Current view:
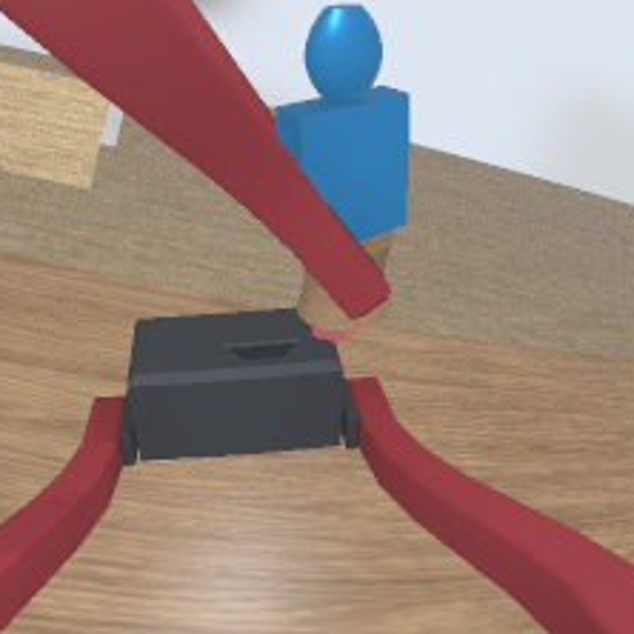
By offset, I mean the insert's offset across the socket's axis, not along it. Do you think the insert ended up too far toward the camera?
Yes

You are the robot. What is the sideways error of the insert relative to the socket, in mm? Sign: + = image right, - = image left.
+15.2 mm

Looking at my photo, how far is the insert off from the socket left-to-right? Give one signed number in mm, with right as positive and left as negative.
+15.2 mm

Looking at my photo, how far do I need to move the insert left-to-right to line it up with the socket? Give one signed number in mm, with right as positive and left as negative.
-15.2 mm

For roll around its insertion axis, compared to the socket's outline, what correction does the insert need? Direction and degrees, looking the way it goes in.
Clockwise 26°

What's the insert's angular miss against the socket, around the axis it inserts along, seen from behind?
26 degrees counterclockwise
